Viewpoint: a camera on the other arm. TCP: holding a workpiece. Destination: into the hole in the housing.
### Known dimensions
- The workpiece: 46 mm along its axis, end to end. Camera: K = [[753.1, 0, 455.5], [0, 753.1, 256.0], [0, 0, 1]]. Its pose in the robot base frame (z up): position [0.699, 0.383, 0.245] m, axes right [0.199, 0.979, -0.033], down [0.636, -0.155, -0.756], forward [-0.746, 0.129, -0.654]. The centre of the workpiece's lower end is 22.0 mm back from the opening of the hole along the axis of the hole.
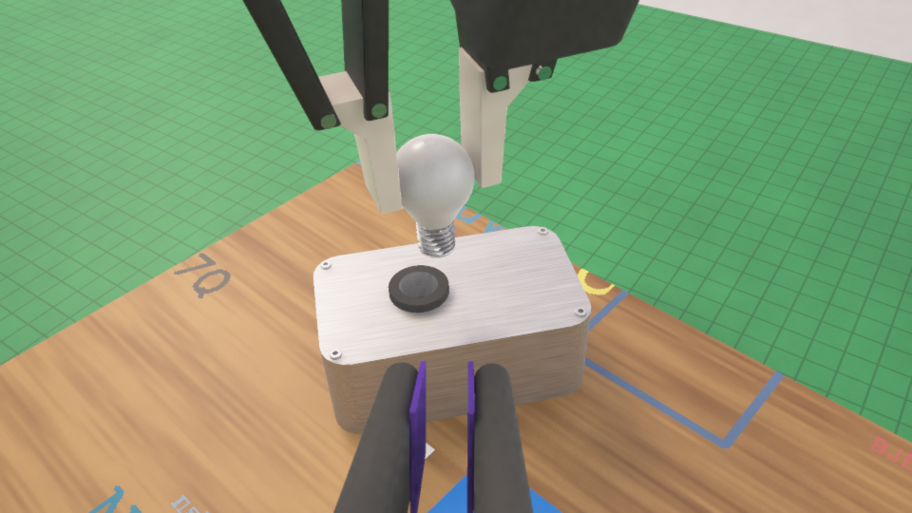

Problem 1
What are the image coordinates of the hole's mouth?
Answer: (418, 284)
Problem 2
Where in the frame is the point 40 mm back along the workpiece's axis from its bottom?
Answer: (430, 155)
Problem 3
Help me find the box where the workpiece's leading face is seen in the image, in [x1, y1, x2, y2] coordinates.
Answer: [418, 235, 455, 258]
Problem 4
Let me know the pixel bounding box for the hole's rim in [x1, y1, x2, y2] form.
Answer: [399, 271, 437, 297]
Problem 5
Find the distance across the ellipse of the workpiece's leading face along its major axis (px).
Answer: 36 px
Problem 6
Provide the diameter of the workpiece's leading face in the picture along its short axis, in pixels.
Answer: 24 px
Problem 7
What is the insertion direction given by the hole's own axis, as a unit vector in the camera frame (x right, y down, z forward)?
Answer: [0.03, 0.76, 0.65]
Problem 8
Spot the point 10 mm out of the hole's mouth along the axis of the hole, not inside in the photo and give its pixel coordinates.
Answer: (416, 265)
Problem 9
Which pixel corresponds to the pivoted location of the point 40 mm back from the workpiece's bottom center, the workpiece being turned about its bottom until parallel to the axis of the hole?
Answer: (431, 154)
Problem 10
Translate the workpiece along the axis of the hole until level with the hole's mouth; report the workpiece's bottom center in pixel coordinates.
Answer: (439, 290)
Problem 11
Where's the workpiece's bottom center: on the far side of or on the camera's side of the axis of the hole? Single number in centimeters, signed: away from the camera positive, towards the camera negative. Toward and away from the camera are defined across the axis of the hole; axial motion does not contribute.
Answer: -0.42
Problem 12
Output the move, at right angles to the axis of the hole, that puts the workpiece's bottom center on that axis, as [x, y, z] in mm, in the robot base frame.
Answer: [-5.1, -7.5, 0.0]
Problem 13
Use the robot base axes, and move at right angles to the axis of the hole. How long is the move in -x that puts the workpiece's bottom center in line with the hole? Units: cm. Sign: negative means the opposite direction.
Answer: +0.51
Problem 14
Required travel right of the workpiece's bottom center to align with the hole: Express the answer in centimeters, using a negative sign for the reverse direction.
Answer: -0.81
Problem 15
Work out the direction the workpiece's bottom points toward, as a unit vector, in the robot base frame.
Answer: [-0.01, 0.01, -1.00]
